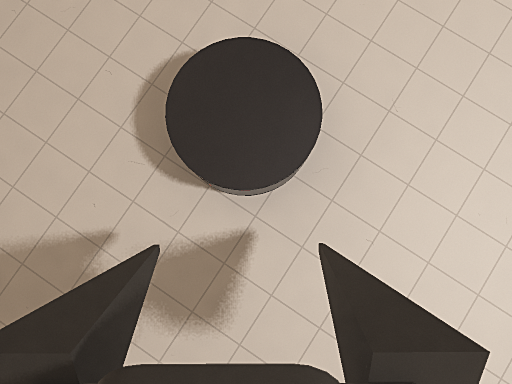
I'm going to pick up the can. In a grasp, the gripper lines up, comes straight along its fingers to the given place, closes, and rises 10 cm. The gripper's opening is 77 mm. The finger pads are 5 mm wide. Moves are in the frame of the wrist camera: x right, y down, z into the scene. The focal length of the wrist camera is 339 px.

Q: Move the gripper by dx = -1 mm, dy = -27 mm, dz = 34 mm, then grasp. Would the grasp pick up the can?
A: No

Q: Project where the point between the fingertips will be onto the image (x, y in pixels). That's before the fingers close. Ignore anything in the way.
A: (240, 191)
